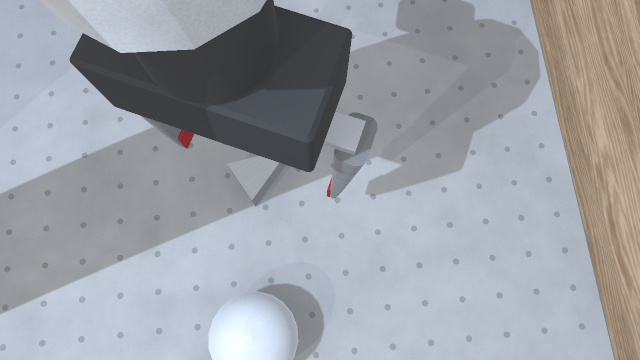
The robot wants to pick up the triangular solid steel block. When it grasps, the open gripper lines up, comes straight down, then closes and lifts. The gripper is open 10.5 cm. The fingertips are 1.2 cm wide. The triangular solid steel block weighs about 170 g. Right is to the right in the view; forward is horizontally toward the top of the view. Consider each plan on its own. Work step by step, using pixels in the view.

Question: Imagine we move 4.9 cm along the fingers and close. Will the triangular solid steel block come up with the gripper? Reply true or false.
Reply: Open fingertips: (205, 161) and (327, 203)
Their height above the table: 1.6 cm
Way in: clear.
The fingers overlap it by 0.9 cm from their tips.
Width at the pads: 3.5 cm
Once gripped, the pads press on it about 5° from head-on.
Weight: about 170 g
Center of mass: (258, 174), 0.8 cm horizontally from the middle of where it's gripped
The pads can hold that.
Answer: true

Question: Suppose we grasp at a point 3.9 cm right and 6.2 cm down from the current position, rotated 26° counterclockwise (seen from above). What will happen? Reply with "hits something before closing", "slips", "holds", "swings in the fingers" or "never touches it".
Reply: Open fingertips: (251, 193) and (376, 179)
Their height above the table: 0.3 cm
Way in: a finger hits the triangular solid steel block at (245, 191).
Answer: hits something before closing

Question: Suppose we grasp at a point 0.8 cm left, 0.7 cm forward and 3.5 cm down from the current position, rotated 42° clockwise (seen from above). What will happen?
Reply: Open fingertips: (225, 113) and (286, 226)
Their height above the table: 2.9 cm
Way in: clear.
Between the pads: nothing. They close 0.4 cm short of it.
Answer: The fingers miss it, and close on air.
